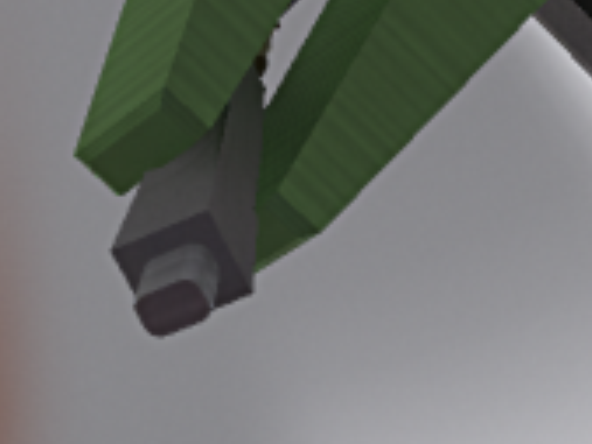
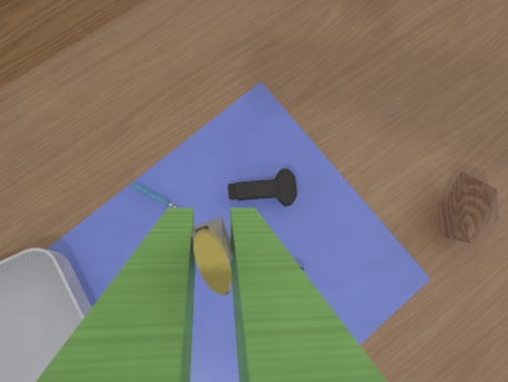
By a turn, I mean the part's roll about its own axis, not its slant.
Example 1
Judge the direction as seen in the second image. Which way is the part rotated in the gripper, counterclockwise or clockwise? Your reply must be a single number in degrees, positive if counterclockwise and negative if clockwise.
19

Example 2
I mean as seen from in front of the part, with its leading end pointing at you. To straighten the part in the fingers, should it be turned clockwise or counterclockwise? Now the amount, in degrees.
Counterclockwise, 19°

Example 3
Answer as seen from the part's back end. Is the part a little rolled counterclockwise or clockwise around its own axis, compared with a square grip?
Counterclockwise

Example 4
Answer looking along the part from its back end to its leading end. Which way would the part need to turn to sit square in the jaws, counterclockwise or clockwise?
Clockwise
